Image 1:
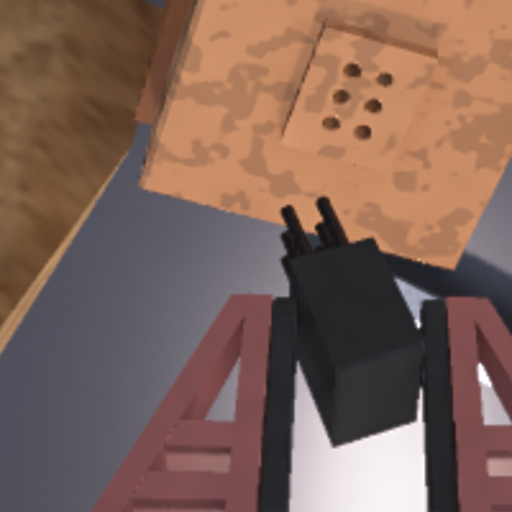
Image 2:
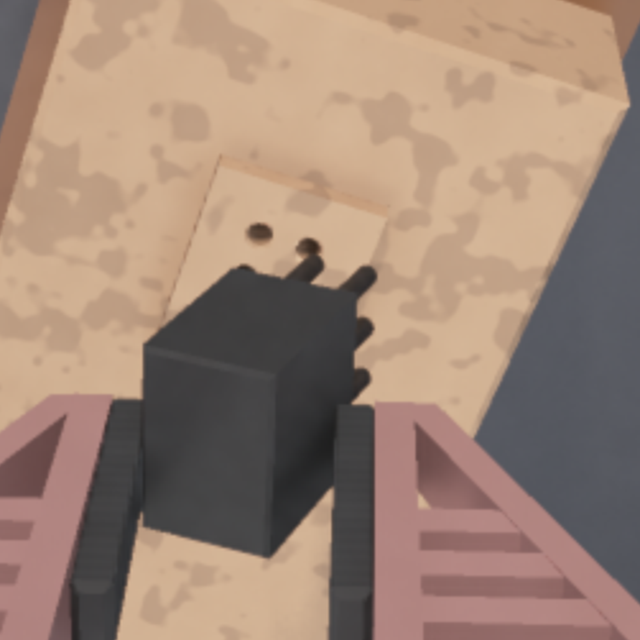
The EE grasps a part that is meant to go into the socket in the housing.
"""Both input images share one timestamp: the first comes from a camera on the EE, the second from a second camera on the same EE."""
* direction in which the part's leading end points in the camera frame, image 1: [-0.35, -0.58, 0.74]
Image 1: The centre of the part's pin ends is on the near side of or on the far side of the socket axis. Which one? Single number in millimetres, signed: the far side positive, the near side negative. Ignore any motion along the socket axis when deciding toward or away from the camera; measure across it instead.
5.7
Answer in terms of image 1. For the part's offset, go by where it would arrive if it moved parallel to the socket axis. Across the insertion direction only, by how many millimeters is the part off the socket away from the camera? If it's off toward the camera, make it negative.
+5.7 mm
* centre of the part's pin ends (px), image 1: (304,230)
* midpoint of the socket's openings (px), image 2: (268,284)
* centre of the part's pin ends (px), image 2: (338,320)
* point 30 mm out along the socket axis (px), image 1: (355,317)
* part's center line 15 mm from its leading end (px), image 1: (359,355)
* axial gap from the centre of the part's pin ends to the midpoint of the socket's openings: 13.3 mm
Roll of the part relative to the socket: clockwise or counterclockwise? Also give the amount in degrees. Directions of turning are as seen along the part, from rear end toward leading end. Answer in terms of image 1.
counterclockwise, 18 degrees
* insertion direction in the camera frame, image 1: [0.01, -0.50, 0.86]
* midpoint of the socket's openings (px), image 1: (357,102)
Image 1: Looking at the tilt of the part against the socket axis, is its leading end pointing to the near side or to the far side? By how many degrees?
near side, 7 degrees
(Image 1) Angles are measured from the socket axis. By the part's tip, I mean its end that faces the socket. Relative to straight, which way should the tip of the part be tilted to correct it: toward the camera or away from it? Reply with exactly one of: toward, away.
away
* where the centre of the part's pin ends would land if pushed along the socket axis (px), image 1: (309,145)
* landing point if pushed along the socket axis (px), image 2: (342,216)
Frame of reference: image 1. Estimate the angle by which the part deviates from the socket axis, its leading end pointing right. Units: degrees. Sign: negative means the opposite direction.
-21
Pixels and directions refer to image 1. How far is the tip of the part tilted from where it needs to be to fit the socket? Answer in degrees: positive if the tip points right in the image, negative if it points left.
-21°
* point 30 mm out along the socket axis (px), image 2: (244,557)
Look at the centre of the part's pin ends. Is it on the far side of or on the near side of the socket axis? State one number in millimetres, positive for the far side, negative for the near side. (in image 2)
-5.8
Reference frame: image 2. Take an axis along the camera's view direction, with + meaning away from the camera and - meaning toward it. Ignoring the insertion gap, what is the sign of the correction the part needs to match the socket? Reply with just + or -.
+
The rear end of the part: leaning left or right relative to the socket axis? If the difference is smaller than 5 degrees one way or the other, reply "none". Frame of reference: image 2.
left
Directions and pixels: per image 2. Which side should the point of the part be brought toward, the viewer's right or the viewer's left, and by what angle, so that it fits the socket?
The viewer's left, 22°
